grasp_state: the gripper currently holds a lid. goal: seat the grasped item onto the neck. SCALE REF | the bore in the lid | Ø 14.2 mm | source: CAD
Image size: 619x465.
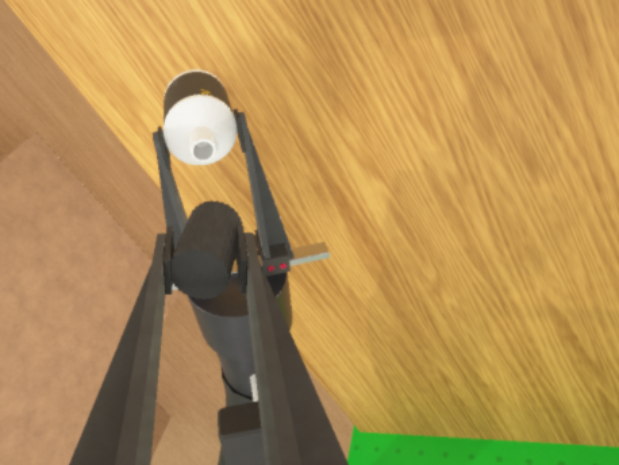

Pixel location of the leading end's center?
(215, 223)
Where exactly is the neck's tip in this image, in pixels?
(203, 151)
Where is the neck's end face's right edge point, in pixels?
(215, 149)
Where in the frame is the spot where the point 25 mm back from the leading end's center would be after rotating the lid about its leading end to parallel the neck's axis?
(222, 268)
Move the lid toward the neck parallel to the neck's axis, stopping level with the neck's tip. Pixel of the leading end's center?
(202, 141)
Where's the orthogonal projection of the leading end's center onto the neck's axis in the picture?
(216, 235)
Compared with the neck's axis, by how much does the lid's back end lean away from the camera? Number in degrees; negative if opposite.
-3
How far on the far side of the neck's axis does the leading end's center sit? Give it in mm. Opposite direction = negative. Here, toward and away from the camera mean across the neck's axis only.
-5.2
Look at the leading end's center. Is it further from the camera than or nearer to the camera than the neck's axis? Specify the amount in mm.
nearer, 5.2 mm
